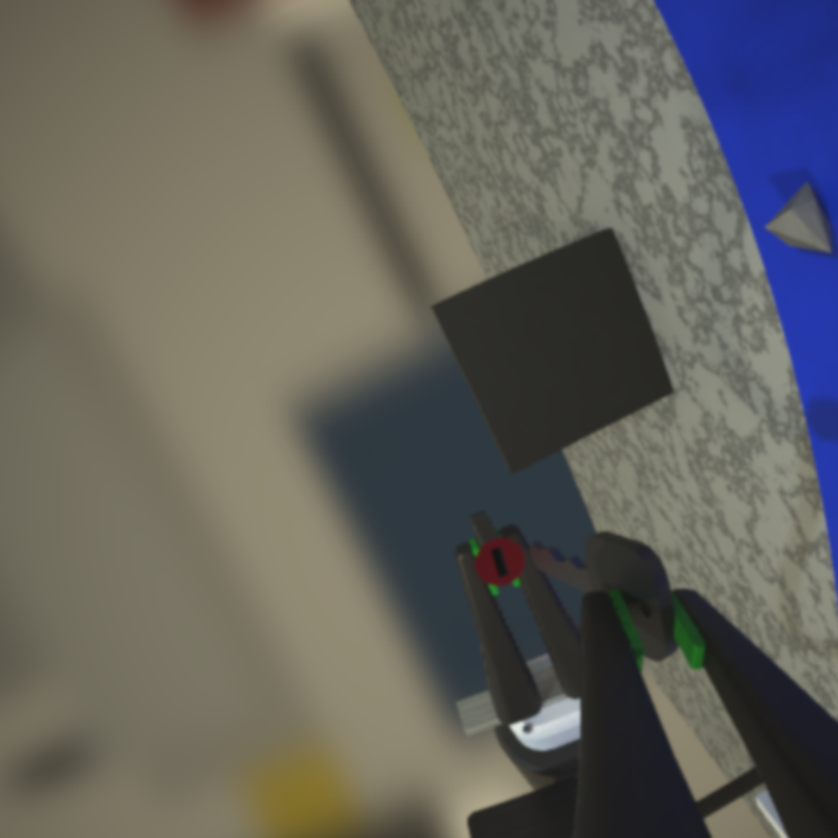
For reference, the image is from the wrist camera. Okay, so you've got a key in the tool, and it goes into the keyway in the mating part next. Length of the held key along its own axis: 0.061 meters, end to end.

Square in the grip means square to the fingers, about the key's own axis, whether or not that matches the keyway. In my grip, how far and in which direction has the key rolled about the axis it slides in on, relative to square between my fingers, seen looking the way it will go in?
15.9° counterclockwise

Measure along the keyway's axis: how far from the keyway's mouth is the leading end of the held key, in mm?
0.5 mm

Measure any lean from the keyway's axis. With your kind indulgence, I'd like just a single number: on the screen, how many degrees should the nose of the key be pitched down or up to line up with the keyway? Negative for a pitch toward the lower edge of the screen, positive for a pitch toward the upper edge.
+4.0°

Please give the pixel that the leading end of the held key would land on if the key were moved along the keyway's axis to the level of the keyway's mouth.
(533, 551)

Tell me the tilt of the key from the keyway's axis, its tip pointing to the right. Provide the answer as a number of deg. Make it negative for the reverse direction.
-14.0

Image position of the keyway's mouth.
(499, 562)

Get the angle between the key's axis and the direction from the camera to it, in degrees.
29.7

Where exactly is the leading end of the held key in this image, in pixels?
(533, 552)

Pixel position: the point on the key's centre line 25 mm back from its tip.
(578, 572)

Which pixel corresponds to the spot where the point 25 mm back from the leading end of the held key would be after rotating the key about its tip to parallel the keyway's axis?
(555, 581)

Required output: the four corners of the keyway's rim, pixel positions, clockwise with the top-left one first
(490, 549), (500, 546), (509, 574), (499, 578)

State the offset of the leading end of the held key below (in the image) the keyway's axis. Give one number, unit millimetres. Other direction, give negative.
-2.7

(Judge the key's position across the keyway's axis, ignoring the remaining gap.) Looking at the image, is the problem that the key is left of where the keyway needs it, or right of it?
It's right of it.
